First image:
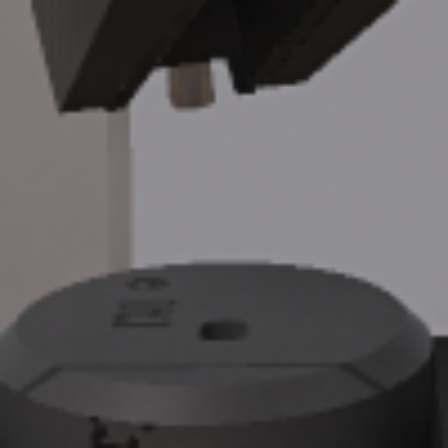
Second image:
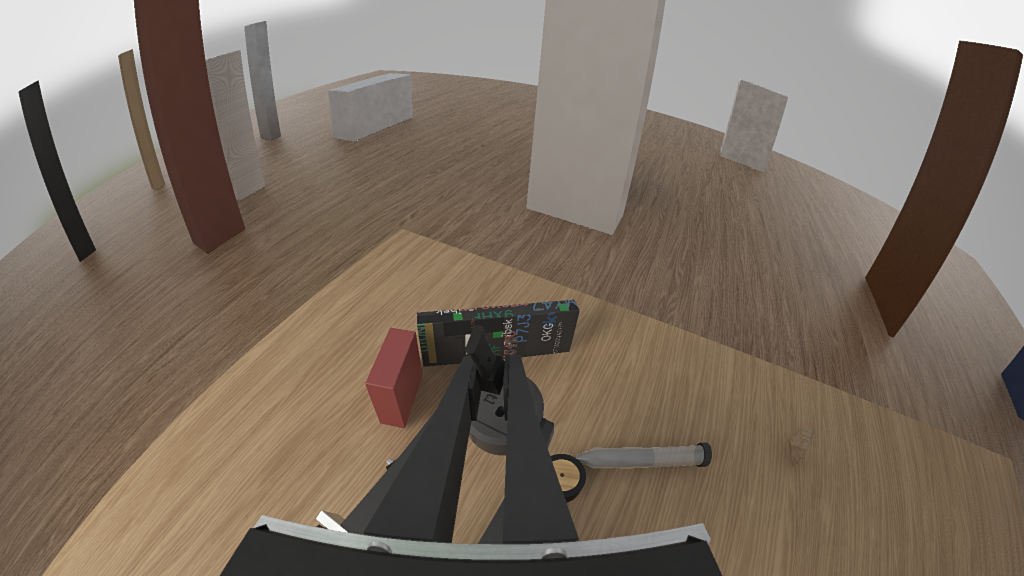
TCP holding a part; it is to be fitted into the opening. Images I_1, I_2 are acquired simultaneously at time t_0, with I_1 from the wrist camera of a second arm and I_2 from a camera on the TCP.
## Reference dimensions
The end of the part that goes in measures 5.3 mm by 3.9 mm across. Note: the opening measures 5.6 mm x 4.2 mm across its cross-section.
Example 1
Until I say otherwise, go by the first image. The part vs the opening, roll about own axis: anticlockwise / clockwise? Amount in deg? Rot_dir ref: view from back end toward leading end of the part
10 degrees anticlockwise
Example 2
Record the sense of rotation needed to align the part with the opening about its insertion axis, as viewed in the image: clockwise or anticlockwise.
clockwise
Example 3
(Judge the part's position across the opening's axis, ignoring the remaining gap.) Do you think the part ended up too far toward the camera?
No
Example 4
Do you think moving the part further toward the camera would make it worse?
No
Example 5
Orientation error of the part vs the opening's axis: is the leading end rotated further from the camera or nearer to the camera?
Further
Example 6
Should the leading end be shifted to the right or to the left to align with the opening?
Right
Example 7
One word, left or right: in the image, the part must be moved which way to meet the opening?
right
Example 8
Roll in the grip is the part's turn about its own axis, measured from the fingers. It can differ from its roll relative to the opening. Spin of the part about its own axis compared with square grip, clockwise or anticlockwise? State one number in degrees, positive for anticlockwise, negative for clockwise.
-18
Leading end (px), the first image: (191, 100)
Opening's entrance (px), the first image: (223, 330)
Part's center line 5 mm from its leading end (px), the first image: (185, 45)
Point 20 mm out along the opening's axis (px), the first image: (215, 106)
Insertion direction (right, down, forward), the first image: [0.02, 0.99, 0.16]
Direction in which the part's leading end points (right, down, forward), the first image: [0.09, 0.95, 0.30]
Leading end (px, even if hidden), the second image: (497, 384)
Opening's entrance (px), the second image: (500, 411)
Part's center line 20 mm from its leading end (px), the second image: (487, 364)
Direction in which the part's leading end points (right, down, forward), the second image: [0.16, 0.58, 0.80]
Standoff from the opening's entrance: 0.020 m
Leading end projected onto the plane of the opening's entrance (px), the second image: (500, 403)
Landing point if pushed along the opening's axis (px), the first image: (200, 317)
